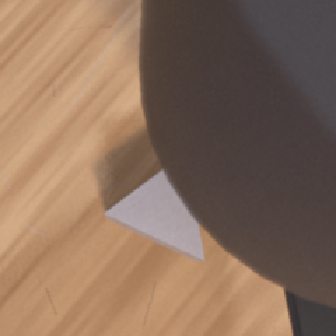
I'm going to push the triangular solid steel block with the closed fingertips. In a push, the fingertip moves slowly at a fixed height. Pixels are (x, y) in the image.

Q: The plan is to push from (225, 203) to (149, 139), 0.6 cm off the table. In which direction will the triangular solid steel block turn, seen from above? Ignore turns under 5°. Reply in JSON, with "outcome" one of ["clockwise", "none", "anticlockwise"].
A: {"outcome": "anticlockwise"}
